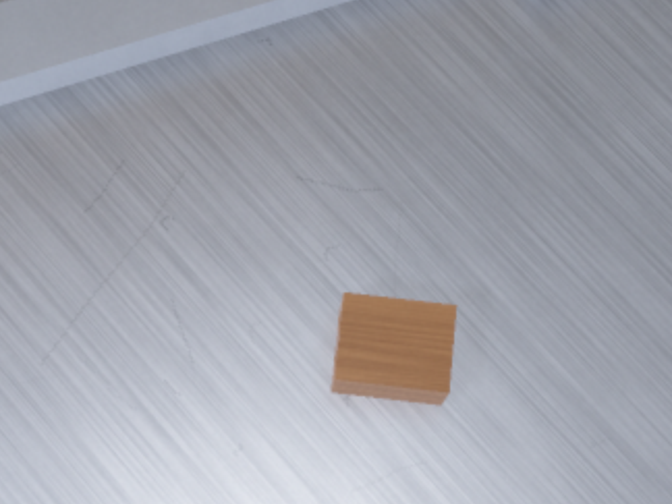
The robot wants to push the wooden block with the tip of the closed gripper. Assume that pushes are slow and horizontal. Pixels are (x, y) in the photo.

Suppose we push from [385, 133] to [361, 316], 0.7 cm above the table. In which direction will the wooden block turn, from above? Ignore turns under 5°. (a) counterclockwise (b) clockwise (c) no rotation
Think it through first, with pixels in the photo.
In the photo, it goes mostly down.
The center of mass is at [393, 349].
The push's line passes left of the center of mass.
Pushing down, left of the center of mass, turns it counterclockwise.
Answer: a
